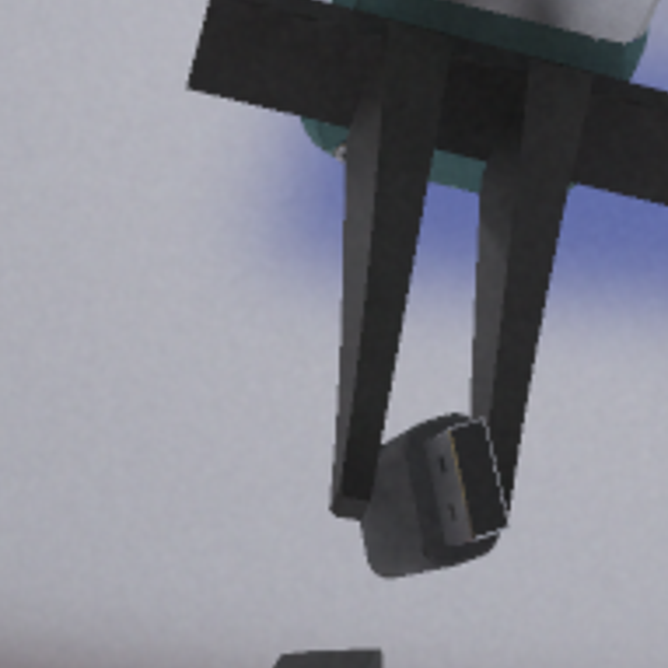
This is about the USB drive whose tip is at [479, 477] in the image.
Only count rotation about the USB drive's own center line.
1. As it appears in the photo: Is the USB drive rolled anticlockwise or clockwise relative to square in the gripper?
Anticlockwise
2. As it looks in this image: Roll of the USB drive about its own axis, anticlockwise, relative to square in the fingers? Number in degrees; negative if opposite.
+26
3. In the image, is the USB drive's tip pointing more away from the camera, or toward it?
Toward
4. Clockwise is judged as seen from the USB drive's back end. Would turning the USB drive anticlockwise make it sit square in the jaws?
Yes
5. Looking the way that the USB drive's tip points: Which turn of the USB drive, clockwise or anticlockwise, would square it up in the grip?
Anticlockwise
